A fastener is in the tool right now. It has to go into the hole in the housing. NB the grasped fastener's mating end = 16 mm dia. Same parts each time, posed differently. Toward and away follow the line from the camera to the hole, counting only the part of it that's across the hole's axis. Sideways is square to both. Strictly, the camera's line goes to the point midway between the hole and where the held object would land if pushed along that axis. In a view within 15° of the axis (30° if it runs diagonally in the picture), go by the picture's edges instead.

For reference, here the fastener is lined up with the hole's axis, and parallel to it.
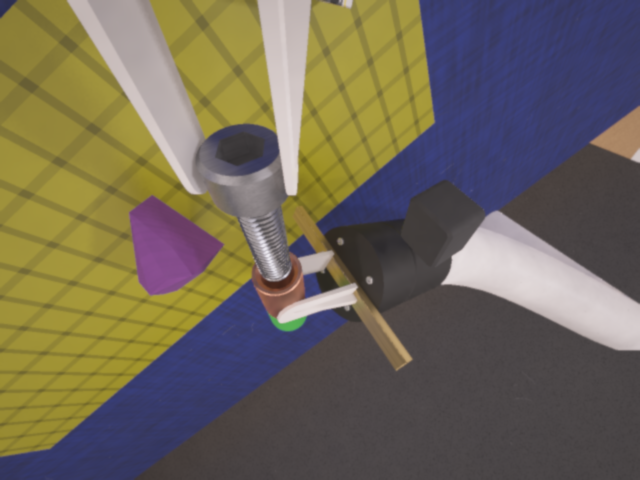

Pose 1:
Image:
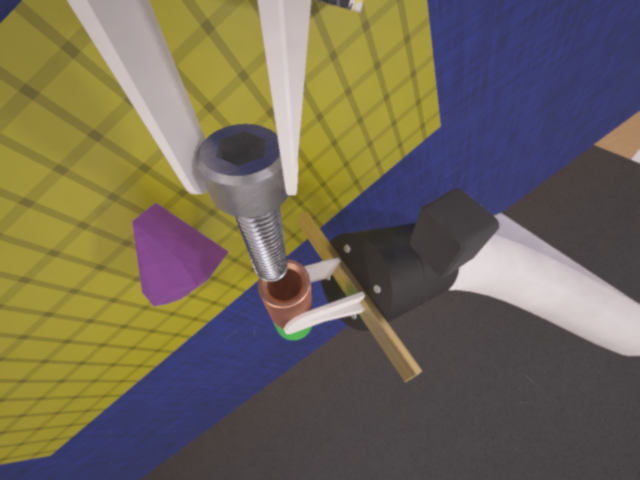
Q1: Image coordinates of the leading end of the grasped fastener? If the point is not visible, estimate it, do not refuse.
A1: (271, 267)
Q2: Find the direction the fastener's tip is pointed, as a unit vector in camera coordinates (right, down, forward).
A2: [-0.03, 0.55, 0.84]

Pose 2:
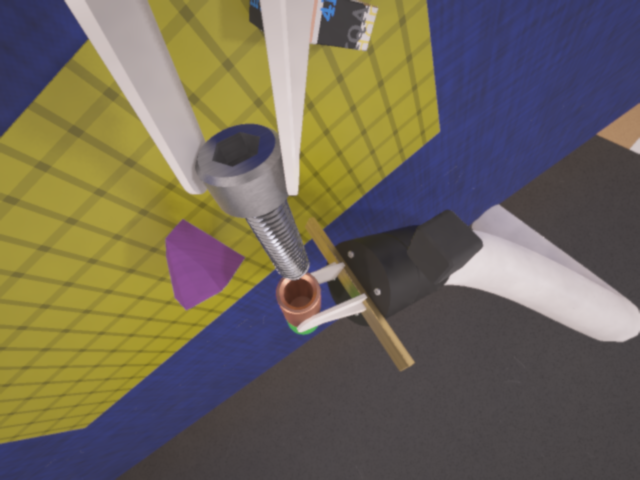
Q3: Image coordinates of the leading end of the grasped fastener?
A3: (293, 265)
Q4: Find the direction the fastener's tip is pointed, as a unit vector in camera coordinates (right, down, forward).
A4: [0.14, 0.53, 0.83]

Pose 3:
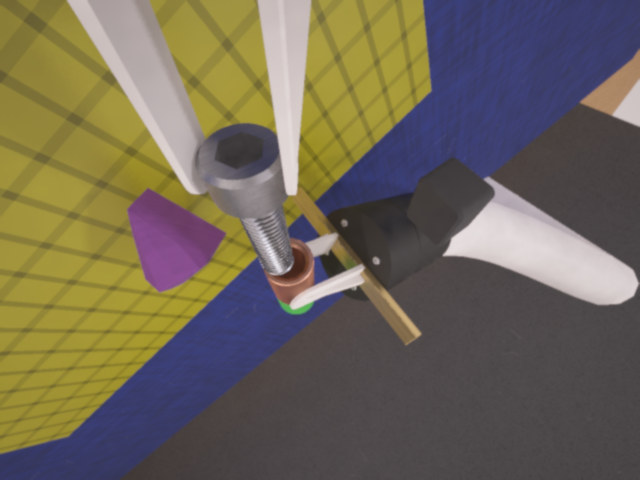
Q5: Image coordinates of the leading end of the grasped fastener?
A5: (277, 260)
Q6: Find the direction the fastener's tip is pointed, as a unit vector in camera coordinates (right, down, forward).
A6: [0.01, 0.49, 0.87]

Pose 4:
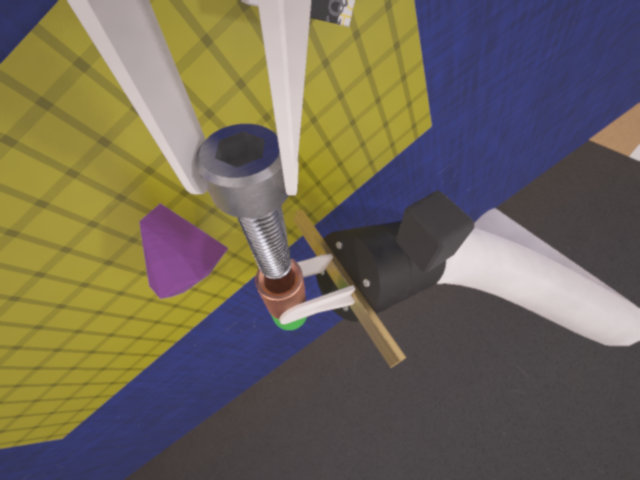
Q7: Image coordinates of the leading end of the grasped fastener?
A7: (275, 264)
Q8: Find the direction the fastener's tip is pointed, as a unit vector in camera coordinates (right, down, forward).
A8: [0.00, 0.52, 0.85]

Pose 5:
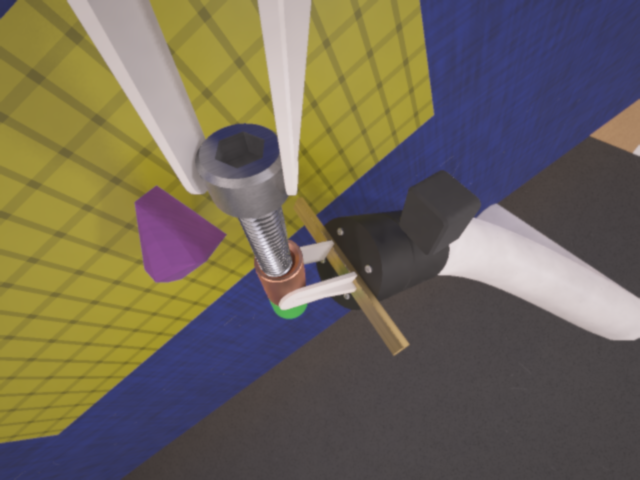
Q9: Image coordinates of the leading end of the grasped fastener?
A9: (276, 262)
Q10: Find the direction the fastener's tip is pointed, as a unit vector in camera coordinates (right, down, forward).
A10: [0.00, 0.51, 0.86]

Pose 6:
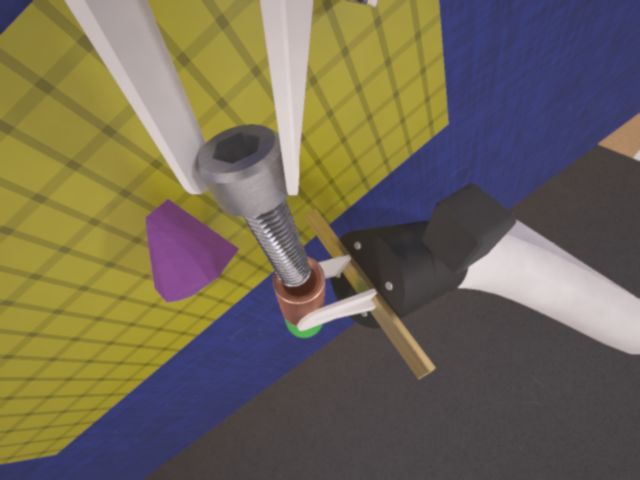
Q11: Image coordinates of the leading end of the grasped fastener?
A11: (295, 272)
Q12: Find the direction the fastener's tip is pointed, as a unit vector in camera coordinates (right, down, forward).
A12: [0.15, 0.58, 0.80]

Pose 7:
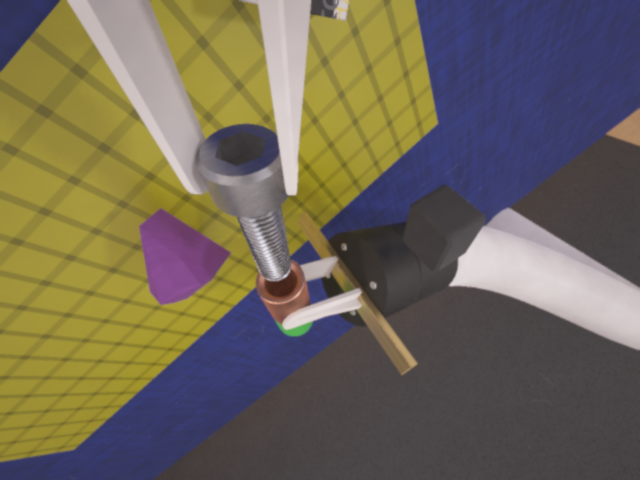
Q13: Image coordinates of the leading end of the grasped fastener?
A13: (275, 266)
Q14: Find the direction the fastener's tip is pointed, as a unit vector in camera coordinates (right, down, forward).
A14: [0.00, 0.54, 0.84]
